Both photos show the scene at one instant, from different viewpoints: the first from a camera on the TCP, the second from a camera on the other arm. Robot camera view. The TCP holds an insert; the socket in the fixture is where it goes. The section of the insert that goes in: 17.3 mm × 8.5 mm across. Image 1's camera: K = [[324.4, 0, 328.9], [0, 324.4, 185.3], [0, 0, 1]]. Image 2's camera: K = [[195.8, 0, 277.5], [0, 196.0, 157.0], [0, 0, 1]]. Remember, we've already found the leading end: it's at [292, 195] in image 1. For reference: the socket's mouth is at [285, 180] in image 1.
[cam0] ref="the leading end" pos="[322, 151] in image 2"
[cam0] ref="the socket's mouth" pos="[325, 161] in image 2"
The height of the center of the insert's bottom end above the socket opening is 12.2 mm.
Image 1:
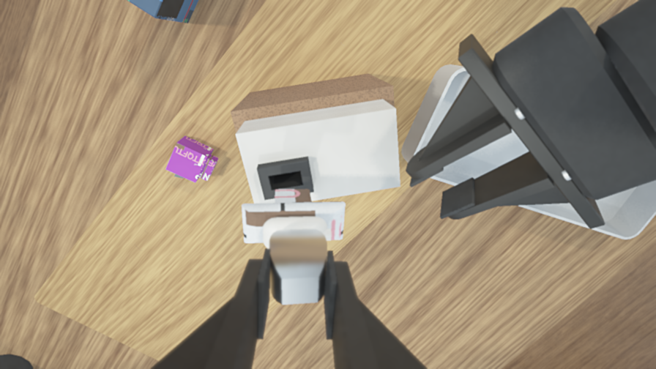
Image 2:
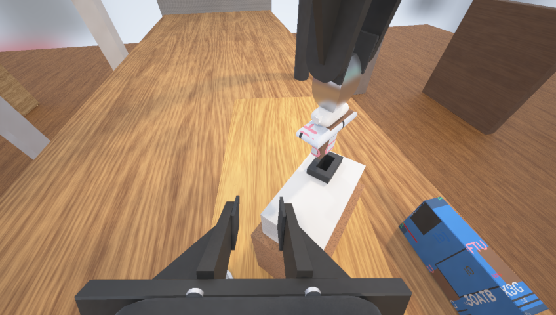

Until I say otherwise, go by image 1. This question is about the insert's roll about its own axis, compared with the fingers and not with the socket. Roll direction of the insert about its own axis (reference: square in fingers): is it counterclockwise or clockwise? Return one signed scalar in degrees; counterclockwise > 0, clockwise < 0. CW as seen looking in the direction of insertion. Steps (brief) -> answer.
Across its leading end, its midline runs from [277, 196] to [307, 195]
Square in the fingers, that would run from [277, 195] to [307, 196]
So it's rolled about 2° counterclockwise
So: 2
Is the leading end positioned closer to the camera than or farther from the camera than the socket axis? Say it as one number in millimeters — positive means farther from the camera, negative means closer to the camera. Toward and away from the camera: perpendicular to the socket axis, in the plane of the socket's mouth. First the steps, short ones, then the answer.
Image 1: leading end at [292, 195], socket at [285, 180]
Image 2: leading end at [322, 151], socket at [325, 161]
Let g be the gap along the axis, d the offset away from image 1's camera, and s the offset to the right in image 1
s ≈ 4.1 mm
In image 1 it looks 7.4 mm out along the axis: 0.4 g + 0.92 d - 0.03 s = 7.4
In image 2 it looks 7.1 mm out along the axis: 0.7 g + 0.36 d - 0.62 s = 7.1
Solving: g = 12.3 mm, d = 2.8 mm
So: 2.8
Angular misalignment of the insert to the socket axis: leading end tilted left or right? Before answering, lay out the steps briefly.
Leading end at [292, 195]
50 mm back along its center line: [296, 251]
If it were straight, that would be at [288, 253]
The difference has a component of 7.9 px right
At about 2.65 px/mm, that's 7.9 / 2.65 = 3.0 mm
Its tail end leans asin(3.0 / 50) = 3° that way, so its leading end points left
So: left
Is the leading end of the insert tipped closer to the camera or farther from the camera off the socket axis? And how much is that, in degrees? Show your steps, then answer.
Leading end at [292, 195]
50 mm back along its center line: [296, 251]
If it were straight, that would be at [288, 253]
The difference has a component of 2.2 px closer to the camera
At about 2.19 px/mm, that's 2.2 / 2.19 = 1.0 mm
Its tail end leans asin(1.0 / 50) = 1° that way, so its leading end points farther from the camera
So: 1° farther
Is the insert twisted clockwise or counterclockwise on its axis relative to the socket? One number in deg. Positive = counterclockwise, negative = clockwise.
-11
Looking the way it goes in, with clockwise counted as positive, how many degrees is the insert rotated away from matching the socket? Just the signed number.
+11
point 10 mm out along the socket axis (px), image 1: [285, 188]
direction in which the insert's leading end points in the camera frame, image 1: [-0.14, -0.39, 0.91]
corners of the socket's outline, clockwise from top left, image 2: [325, 153], [335, 157], [326, 171], [316, 166]
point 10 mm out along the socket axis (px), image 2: [328, 153]
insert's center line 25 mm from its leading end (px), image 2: [327, 126]
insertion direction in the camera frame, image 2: [0.00, 0.69, 0.72]
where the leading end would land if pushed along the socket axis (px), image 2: [319, 162]
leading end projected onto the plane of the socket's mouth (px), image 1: [292, 186]
